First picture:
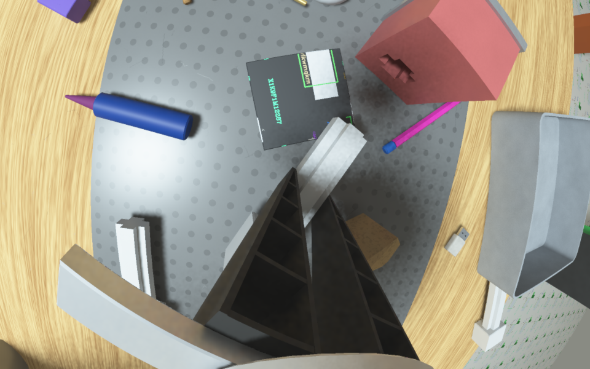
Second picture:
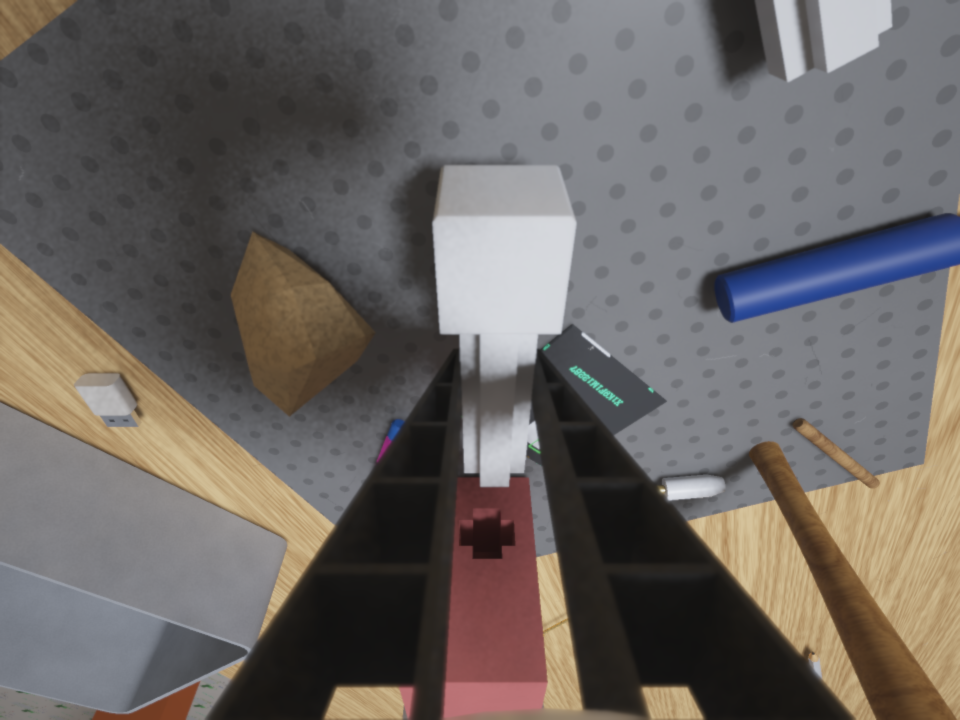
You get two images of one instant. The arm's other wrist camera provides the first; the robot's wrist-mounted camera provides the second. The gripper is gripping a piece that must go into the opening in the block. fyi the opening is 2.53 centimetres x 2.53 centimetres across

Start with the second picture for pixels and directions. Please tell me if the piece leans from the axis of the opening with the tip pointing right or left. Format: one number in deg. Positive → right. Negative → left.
0
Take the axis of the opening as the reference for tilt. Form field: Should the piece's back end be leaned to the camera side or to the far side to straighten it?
The back end should be leaned 2° to the far side.
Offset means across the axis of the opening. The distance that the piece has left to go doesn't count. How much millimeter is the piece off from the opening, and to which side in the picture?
2.3 mm to the right
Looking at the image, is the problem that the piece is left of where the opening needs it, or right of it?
It's right of it.
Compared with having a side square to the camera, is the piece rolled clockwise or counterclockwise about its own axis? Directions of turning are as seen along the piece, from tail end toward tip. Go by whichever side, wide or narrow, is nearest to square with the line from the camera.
counterclockwise
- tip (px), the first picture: [349, 129]
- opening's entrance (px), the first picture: [396, 69]
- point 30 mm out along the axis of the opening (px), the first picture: [372, 103]
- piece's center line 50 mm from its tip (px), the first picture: [300, 197]
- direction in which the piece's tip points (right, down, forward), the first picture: [0.59, -0.81, -0.04]
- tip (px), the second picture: [493, 461]
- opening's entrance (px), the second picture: [487, 532]
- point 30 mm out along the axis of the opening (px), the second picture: [487, 493]
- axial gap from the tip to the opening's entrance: 51.9 mm
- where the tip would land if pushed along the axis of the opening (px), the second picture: [491, 534]
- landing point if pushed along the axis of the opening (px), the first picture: [395, 66]
